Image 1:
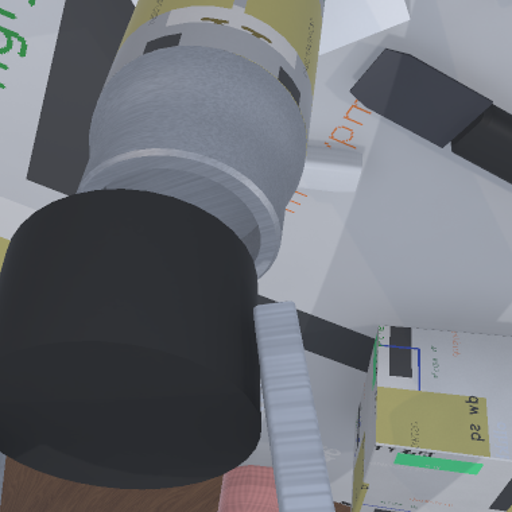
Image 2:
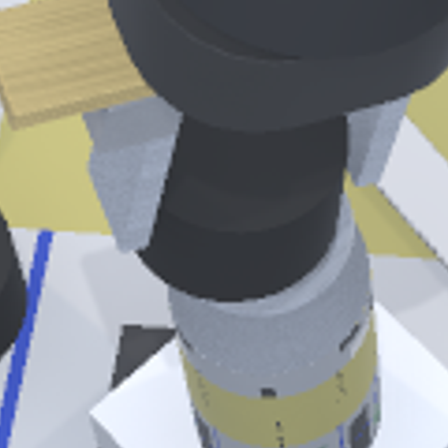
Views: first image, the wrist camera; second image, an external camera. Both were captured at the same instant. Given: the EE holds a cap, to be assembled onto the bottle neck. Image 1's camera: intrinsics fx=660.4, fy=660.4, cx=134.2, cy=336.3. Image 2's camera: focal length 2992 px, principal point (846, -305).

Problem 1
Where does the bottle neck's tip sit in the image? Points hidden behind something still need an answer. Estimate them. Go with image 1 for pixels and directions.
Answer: (173, 235)

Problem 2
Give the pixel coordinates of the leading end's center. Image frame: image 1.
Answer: (130, 285)

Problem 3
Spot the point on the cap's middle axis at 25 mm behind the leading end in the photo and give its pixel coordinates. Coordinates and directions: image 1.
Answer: (115, 401)

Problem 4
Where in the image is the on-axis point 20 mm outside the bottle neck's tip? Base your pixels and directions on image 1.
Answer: (152, 317)

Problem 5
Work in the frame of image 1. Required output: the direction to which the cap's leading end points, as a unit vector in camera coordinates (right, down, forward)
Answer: [0.09, -0.80, 0.59]

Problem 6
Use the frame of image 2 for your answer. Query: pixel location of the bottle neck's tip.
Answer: (262, 230)

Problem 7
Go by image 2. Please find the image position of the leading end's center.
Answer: (232, 209)

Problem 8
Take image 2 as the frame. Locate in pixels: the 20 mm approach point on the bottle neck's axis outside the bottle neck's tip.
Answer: (256, 189)

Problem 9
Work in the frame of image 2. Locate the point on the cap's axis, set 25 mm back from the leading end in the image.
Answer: (238, 148)

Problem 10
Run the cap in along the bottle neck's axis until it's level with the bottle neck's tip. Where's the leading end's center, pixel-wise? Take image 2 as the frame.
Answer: (237, 236)

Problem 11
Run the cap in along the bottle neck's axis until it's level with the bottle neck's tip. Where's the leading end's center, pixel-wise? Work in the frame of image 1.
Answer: (145, 231)

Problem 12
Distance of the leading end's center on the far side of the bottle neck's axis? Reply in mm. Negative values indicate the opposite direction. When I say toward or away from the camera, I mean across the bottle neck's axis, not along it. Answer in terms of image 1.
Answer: 1.1

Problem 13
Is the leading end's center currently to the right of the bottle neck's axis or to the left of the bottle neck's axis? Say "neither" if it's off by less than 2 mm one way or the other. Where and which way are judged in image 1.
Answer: Left

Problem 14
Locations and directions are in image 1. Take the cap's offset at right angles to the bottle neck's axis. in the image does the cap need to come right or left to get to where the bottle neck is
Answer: right

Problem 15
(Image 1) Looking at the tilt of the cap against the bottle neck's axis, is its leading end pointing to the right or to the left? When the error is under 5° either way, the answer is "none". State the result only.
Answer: Left

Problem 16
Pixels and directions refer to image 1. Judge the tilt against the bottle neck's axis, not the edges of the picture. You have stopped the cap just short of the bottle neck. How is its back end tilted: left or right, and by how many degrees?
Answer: Right, 7°

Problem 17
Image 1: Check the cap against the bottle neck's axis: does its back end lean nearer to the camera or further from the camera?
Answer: Nearer
